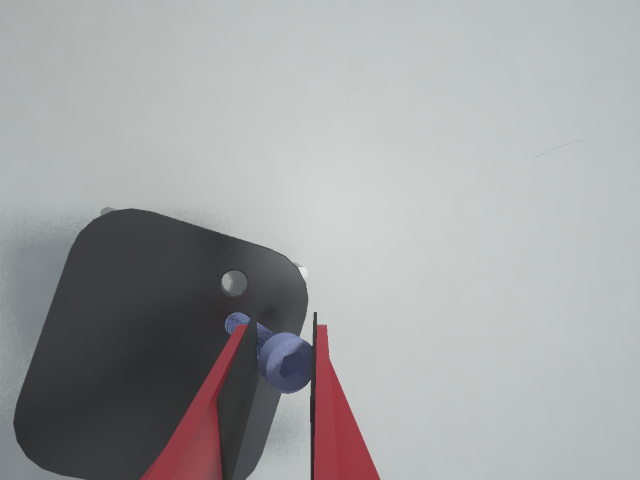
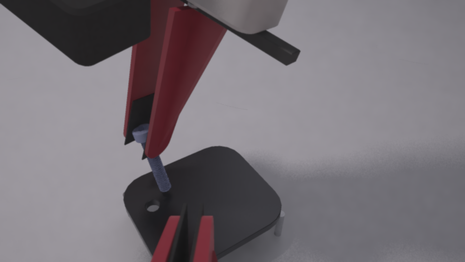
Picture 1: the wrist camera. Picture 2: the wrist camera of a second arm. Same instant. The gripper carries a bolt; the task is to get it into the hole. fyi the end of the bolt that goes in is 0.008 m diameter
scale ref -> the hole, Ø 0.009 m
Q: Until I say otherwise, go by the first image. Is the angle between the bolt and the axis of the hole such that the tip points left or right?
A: left
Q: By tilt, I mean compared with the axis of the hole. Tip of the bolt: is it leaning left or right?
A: Left.
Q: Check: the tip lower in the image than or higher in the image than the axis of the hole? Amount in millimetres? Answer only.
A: 13.1 mm lower
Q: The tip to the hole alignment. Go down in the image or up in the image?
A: up
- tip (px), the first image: (236, 323)
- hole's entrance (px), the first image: (234, 283)
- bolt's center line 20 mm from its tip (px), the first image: (255, 337)
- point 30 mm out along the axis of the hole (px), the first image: (229, 298)
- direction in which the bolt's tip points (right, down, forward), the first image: [-0.48, 0.00, 0.88]
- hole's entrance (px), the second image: (152, 205)
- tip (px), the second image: (165, 188)
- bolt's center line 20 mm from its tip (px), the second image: (156, 164)
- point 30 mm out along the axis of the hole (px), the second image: (146, 173)
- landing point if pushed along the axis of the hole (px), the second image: (166, 192)
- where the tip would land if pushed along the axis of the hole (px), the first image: (236, 320)
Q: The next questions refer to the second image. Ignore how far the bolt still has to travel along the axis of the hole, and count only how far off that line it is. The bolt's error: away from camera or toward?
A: Away from the camera.
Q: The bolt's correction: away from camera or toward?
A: Toward the camera.
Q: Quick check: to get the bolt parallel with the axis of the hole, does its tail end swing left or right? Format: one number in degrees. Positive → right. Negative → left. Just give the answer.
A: 11
